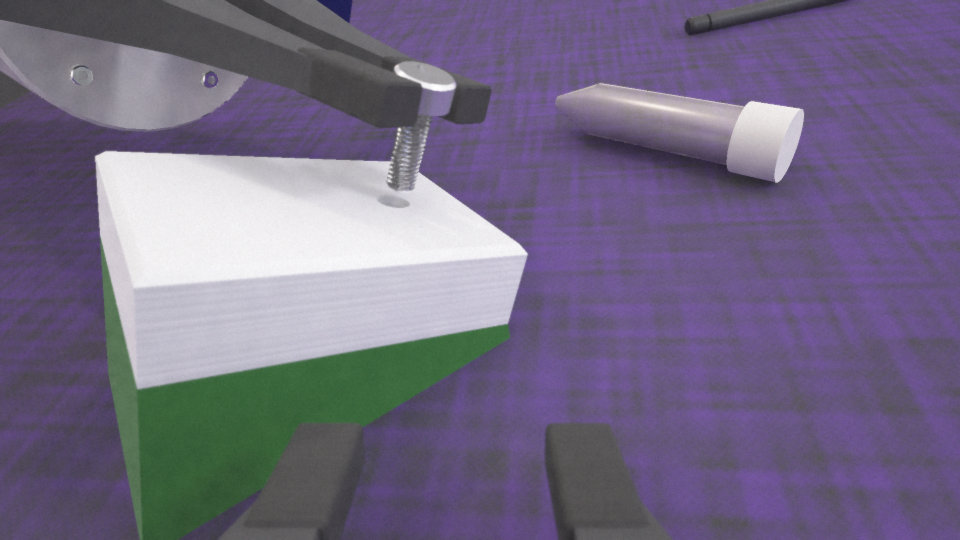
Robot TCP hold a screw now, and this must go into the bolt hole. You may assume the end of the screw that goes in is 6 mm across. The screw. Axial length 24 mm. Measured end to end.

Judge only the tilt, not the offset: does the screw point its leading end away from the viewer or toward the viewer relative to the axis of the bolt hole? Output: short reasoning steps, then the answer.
If it were straight, the screw would be seen about 72° from end-on
It's seen about 61° from end-on
Its tail end leans 72 - 61 = 11° toward the viewer, so its leading end points away from the viewer
Final answer: away

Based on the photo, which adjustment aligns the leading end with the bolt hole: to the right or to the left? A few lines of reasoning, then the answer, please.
Leading end at (400, 185), bolt hole at (393, 201)
Gap along the axis ≈ 3.3 mm
Pushed straight in, it lands at (397, 200)
Its miss has a component of 4.0 px to the right
Scale that way ≈ 4.95 px/mm
Offset = 4.0 / 4.95 = 0.8 mm
Final answer: left

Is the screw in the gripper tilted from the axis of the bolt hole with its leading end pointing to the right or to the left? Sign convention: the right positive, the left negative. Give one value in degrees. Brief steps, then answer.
Leading end at (400, 185)
20 mm back along its center line: (421, 92)
If it were straight, that would be at (417, 85)
The difference has a component of 5.6 px to the right
At about 5.45 px/mm, that's 5.6 / 5.45 = 1.0 mm
Its tail end leans asin(1.0 / 20) = 3° that way, so its leading end points to the left
Final answer: -3

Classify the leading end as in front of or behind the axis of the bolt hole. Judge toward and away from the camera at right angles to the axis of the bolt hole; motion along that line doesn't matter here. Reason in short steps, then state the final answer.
Leading end at (400, 185), bolt hole at (393, 201)
Gap along the axis ≈ 3.3 mm
Pushed straight in, it lands at (397, 200)
Its miss has a component of 1.5 px away from the viewer
Scale that way ≈ 1.65 px/mm
Offset = 1.5 / 1.65 = 0.9 mm
Final answer: behind

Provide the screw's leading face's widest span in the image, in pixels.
29 px

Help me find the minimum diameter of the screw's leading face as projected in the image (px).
14 px
